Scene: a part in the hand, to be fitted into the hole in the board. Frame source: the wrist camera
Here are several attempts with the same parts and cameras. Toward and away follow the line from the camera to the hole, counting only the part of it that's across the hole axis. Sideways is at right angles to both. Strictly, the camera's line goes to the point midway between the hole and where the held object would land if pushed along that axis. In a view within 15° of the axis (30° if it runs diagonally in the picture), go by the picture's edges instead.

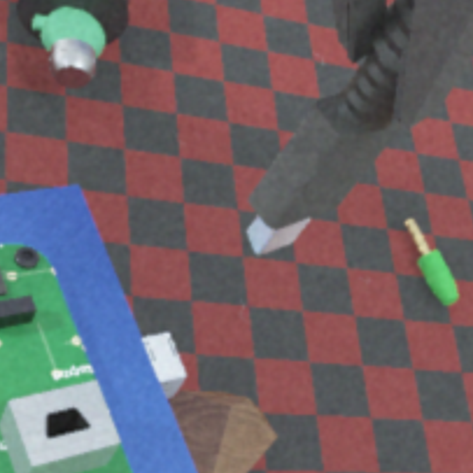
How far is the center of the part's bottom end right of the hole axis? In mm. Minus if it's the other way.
15.1
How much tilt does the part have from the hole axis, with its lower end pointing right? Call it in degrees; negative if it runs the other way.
-4
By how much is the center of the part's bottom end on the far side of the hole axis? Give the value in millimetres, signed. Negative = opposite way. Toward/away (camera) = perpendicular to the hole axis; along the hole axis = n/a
15.6
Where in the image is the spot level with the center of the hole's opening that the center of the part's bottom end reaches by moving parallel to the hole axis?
(164, 398)

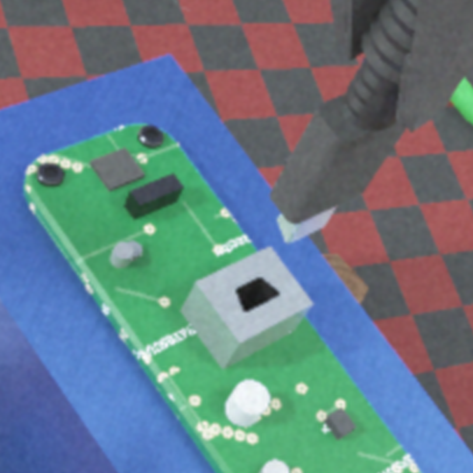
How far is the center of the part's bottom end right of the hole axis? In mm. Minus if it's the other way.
0.0
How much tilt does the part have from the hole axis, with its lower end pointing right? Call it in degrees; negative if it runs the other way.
0
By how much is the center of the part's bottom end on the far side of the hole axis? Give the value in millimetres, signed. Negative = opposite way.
0.0
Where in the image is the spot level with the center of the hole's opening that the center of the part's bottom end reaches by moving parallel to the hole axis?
(255, 293)

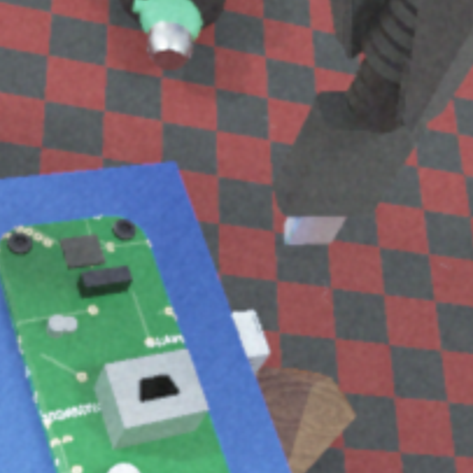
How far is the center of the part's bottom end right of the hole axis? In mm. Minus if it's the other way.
9.2
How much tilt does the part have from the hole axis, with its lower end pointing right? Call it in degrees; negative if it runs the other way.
2
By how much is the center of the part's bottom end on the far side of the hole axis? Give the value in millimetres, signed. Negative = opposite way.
9.0
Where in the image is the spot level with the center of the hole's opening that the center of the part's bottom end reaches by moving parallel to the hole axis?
(214, 376)

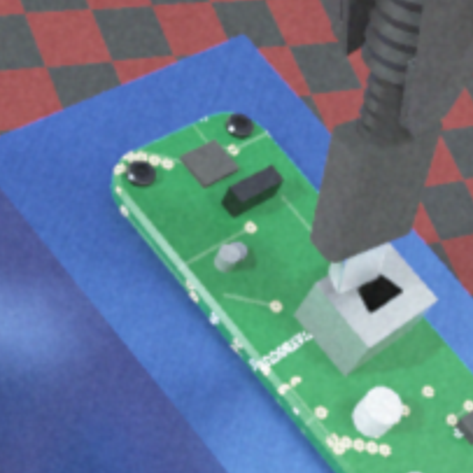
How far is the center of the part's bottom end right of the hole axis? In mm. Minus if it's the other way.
-5.5
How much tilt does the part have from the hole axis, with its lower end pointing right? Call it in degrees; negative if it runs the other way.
15
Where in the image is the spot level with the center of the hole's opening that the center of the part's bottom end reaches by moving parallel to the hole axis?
(345, 282)

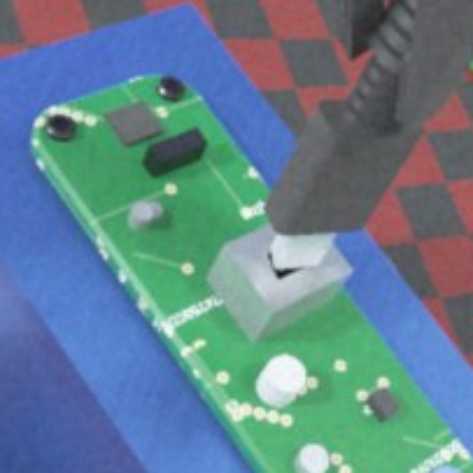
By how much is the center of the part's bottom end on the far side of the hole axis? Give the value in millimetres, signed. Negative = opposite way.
-0.1
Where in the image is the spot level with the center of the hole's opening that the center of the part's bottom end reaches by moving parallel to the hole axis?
(289, 258)

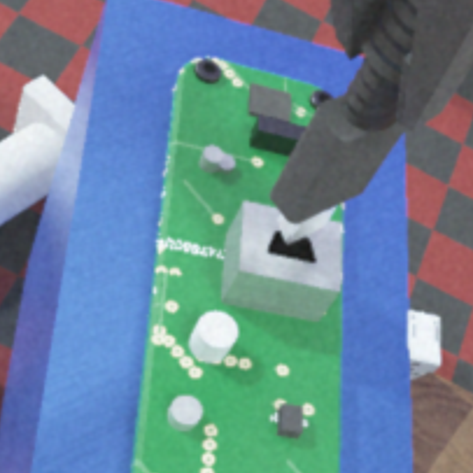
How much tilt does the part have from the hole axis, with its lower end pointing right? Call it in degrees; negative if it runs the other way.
0
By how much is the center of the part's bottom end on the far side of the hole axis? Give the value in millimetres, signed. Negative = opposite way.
3.0
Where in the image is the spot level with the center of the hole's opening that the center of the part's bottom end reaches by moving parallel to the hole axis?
(293, 231)

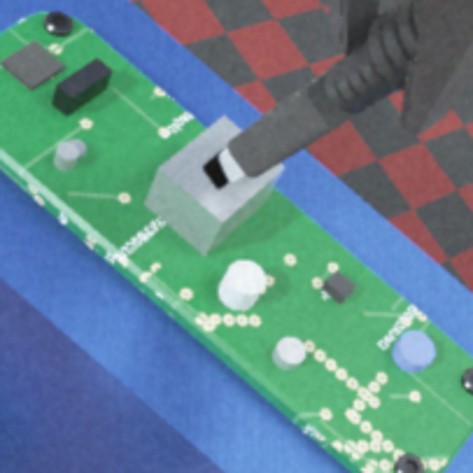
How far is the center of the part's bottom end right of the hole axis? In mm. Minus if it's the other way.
1.6
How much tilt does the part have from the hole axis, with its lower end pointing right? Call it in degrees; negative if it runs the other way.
-18
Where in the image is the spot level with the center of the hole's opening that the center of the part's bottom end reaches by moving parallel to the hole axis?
(231, 171)

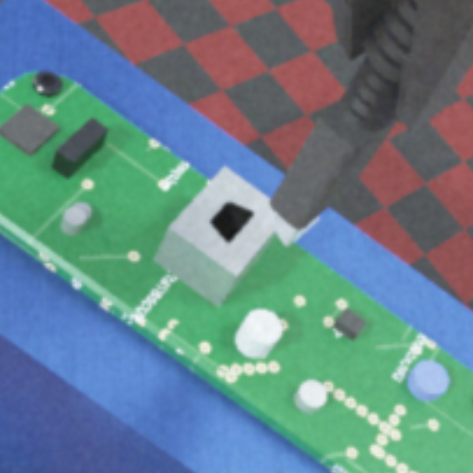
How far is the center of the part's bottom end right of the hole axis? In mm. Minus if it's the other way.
9.8
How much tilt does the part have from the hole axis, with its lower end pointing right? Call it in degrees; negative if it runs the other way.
-1
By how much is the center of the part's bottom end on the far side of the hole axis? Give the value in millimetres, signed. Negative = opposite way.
-0.5
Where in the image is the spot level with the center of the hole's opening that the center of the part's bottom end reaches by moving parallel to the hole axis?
(277, 248)
